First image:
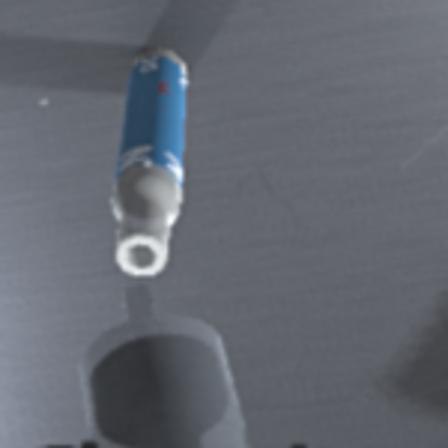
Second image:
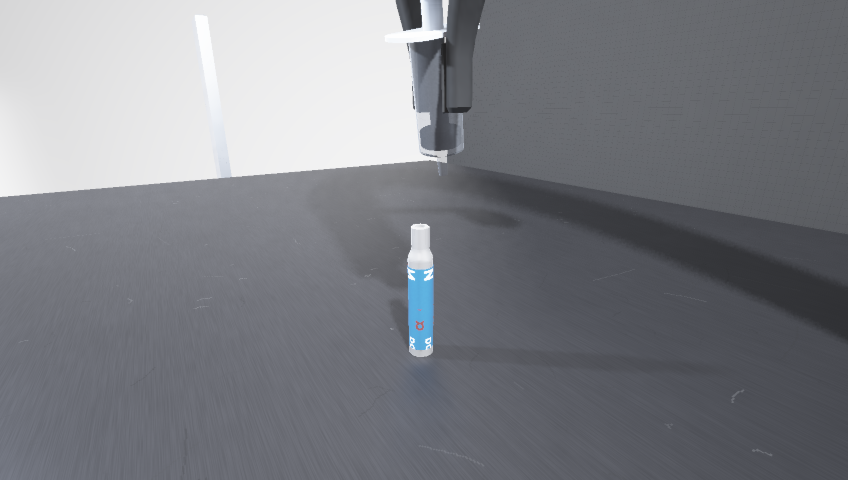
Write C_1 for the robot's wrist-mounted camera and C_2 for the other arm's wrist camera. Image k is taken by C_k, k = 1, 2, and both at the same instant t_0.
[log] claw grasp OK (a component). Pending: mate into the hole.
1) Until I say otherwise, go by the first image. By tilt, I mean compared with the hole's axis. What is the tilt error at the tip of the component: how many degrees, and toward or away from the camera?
9° toward the camera
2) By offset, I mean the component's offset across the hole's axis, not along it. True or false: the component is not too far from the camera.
True
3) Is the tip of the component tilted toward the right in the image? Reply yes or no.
no
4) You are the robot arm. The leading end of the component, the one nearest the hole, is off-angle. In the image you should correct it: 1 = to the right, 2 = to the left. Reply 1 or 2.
1
